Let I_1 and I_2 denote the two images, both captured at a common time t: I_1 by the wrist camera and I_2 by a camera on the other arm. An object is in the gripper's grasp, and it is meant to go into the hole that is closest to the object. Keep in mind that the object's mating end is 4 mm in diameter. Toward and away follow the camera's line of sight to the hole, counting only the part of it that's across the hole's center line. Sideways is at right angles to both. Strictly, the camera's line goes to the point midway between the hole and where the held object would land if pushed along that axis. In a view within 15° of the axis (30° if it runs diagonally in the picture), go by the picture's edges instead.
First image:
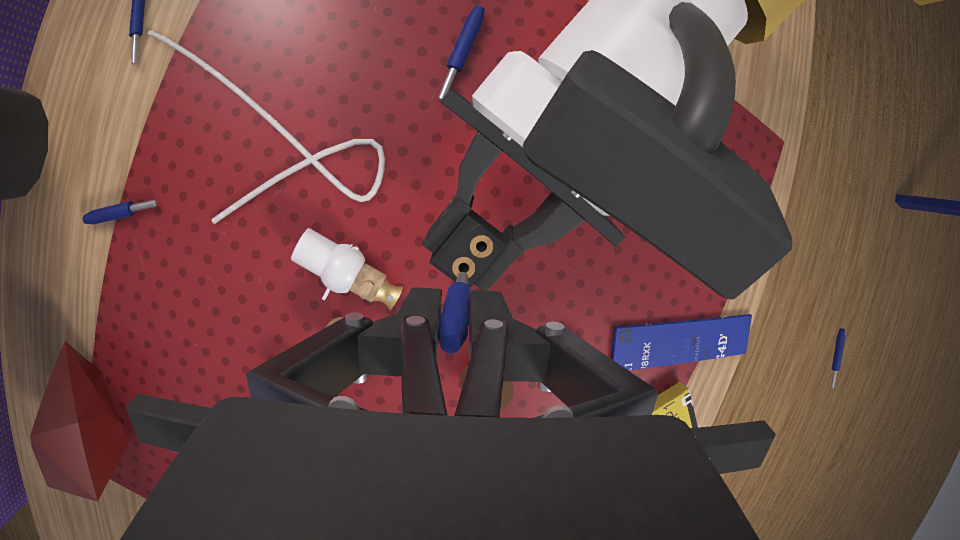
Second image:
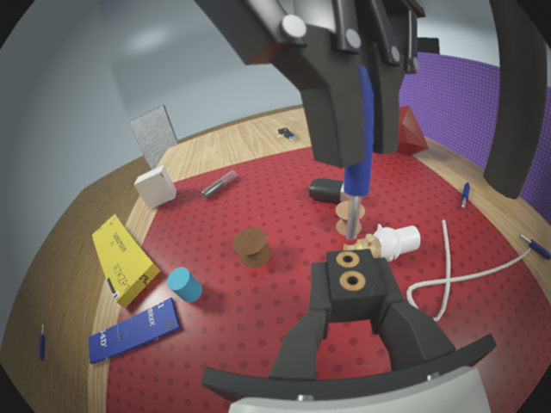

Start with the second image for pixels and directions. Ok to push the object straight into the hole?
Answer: Yes. It's lined up and straight, so push it straight in.
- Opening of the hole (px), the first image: (463, 267)
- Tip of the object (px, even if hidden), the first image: (462, 276)
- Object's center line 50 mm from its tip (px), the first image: (451, 335)
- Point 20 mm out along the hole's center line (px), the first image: (462, 285)
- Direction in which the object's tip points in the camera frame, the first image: [0.02, -0.30, 0.95]
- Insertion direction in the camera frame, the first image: [-0.01, -0.31, 0.95]
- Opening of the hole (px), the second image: (347, 259)
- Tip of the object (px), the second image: (350, 237)
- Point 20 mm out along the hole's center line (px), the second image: (352, 214)
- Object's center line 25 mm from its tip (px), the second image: (357, 169)
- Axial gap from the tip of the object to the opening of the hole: 10.4 mm
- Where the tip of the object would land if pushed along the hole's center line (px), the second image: (348, 259)
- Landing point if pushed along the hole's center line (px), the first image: (463, 267)
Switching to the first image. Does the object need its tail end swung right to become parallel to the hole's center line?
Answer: Yes
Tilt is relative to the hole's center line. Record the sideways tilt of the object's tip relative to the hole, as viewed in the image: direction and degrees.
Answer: Right, 2°
